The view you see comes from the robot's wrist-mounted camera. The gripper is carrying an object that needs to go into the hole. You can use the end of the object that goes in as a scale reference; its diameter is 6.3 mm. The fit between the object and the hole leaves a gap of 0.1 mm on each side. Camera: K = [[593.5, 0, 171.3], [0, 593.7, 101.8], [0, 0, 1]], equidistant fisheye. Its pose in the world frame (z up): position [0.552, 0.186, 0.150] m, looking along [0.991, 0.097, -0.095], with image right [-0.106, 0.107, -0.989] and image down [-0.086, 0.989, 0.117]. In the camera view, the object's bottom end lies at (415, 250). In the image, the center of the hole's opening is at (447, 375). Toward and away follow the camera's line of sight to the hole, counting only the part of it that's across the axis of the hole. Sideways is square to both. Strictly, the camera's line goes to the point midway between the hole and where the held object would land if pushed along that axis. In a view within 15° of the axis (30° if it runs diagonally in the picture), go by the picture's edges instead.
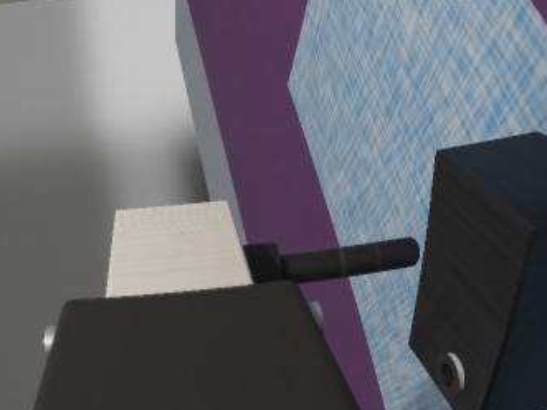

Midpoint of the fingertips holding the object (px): (178, 270)
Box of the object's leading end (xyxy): [411, 240, 420, 261]
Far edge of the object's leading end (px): (412, 253)
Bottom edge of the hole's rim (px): (449, 387)
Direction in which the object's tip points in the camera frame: [1.00, -0.09, 0.01]
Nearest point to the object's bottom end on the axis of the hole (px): (391, 392)
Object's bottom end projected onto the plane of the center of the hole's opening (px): (478, 235)
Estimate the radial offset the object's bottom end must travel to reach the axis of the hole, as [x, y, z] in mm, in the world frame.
[10.0, 41.9, 0.0]
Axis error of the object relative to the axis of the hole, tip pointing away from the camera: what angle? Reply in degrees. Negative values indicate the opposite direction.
-3
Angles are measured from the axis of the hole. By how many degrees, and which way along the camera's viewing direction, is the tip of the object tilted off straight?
3° toward the camera
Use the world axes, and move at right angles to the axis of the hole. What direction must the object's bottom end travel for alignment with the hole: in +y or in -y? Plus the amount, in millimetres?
41.9 mm +y
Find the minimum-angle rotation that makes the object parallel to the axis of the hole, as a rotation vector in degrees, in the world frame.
[-1, -5, 0]
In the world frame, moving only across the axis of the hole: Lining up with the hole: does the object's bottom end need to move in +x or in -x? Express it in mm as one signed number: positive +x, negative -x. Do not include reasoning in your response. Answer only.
10.0
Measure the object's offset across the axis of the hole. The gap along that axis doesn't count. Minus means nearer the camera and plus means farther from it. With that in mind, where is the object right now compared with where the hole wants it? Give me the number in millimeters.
-30.6 mm
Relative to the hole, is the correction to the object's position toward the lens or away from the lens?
Away from the lens
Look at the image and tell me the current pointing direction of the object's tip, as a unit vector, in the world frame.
[-0.08, 0.02, -1.00]
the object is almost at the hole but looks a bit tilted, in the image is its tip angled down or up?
its tip is angled down.
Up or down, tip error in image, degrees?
Down 4°
